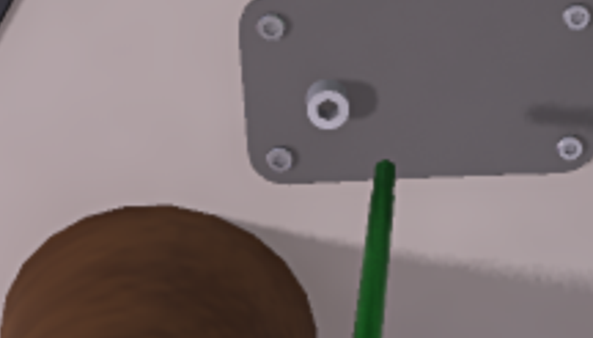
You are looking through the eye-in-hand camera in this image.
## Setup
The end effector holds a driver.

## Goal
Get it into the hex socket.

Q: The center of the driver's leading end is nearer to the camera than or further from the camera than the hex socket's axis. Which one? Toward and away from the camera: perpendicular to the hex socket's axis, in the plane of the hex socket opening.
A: Further

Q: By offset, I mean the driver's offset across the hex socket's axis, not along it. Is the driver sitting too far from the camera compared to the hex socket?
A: Yes

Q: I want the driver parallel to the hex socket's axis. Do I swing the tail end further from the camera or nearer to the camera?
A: Further

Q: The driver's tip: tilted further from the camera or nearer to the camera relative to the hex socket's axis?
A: Further

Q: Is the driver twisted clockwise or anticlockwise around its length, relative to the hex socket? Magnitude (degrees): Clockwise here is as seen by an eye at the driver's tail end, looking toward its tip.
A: Can't tell exactly from this view: probably between 14 deg clockwise and 19 deg anticlockwise. I'd look again from closer, or from another side.

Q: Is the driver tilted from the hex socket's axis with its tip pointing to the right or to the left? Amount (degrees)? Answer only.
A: 7 deg right

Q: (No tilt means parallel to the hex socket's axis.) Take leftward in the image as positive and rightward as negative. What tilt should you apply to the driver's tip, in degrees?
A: 7°
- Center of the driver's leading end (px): (385, 168)
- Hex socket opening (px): (328, 110)
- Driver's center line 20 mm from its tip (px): (379, 228)
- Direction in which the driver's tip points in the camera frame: [0.11, -0.60, 0.79]
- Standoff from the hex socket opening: 21.5 mm
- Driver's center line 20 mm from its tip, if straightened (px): (397, 231)
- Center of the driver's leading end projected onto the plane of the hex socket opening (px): (375, 112)
